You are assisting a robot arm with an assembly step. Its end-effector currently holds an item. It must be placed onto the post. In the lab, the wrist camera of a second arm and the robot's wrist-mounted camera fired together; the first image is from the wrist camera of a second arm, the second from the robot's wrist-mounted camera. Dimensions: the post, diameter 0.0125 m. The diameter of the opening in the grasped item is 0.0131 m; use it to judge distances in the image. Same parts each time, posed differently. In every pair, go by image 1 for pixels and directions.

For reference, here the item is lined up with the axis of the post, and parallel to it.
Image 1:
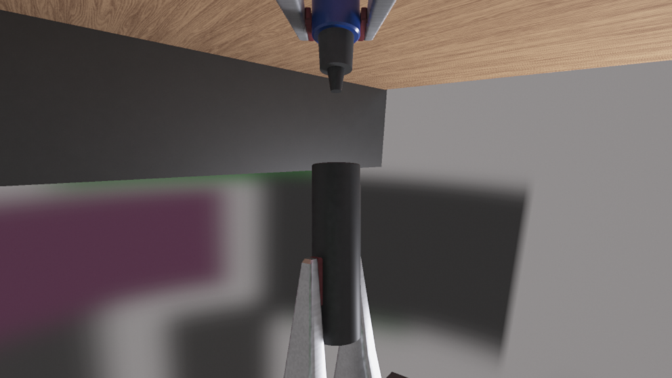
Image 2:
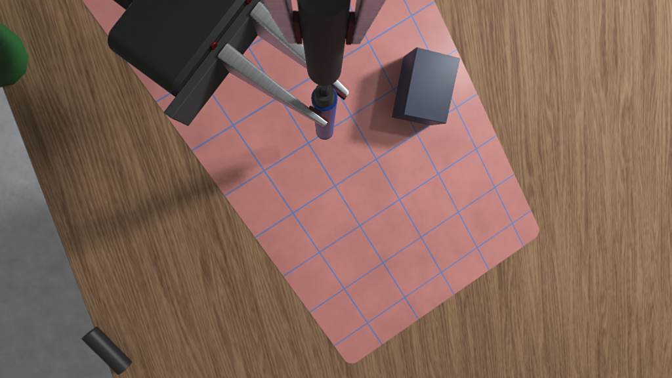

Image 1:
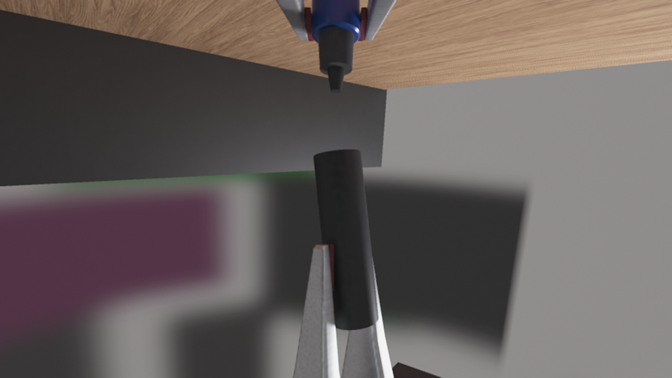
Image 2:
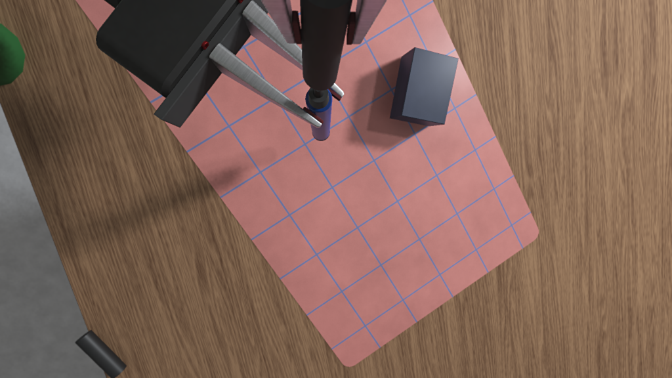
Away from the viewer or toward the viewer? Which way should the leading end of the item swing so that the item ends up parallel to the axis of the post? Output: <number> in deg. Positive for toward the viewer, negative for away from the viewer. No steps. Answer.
+0.4
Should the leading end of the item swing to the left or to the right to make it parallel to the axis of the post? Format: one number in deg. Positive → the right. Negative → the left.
+5.9
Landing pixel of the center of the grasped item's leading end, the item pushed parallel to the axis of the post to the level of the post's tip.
(336, 92)
